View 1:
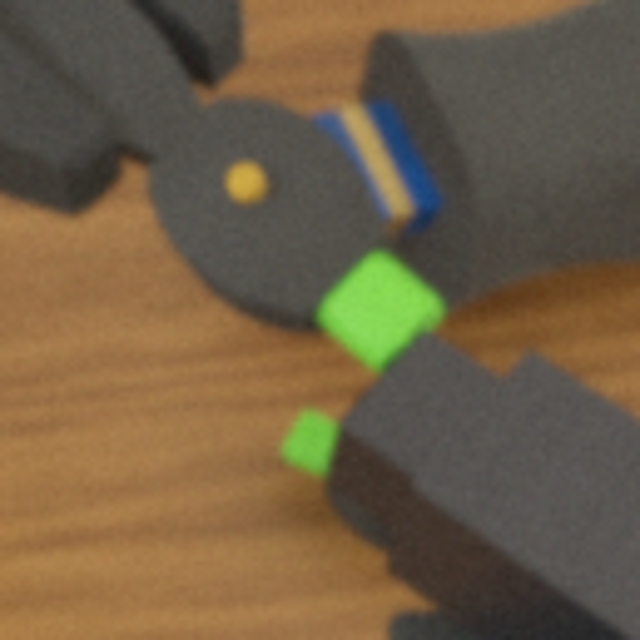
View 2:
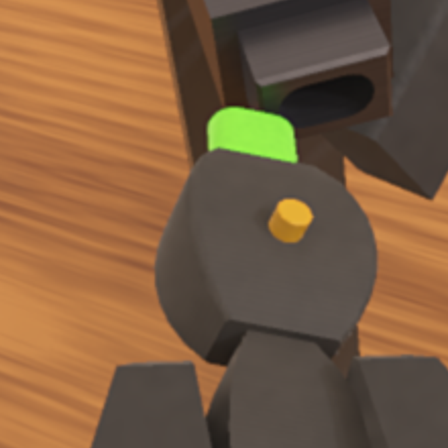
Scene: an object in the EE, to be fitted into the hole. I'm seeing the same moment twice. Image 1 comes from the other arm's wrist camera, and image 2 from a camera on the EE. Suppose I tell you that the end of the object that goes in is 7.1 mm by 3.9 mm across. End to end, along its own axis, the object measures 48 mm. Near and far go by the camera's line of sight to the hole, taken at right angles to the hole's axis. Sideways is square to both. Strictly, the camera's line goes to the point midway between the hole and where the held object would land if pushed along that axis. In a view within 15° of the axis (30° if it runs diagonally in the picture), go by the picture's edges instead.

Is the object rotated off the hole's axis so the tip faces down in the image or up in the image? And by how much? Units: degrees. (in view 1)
8° down
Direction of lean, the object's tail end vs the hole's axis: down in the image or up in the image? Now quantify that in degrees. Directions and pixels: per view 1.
8° up
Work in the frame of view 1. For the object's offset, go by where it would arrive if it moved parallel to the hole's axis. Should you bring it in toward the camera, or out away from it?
In toward the camera
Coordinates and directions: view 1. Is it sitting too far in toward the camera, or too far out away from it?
Too far out away from it
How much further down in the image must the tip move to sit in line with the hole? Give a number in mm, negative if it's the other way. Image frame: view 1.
5
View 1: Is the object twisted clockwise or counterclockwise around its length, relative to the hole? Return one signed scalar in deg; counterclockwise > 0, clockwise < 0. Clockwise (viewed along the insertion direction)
-26
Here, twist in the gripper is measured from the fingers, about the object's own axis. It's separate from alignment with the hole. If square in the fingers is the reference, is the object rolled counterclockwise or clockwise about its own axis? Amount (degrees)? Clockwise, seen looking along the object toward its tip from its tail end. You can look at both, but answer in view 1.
14° clockwise
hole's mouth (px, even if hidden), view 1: x=371, y=402
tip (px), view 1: x=411, y=340
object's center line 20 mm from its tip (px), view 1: x=223, y=174
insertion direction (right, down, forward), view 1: [0.73, 0.50, -0.46]
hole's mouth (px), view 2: x=326, y=101
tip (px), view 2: x=250, y=128
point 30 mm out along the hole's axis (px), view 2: x=443, y=383
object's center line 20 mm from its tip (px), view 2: x=267, y=310
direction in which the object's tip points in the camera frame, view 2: [0.09, -0.74, 0.66]
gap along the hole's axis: 1 mm
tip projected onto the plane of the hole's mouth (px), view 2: x=247, y=121
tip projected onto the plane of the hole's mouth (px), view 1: x=421, y=346
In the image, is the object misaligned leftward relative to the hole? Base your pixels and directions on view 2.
Yes
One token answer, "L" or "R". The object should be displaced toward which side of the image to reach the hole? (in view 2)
R
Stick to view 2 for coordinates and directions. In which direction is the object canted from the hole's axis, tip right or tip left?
right
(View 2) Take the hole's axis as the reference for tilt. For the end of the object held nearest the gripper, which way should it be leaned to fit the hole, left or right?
right
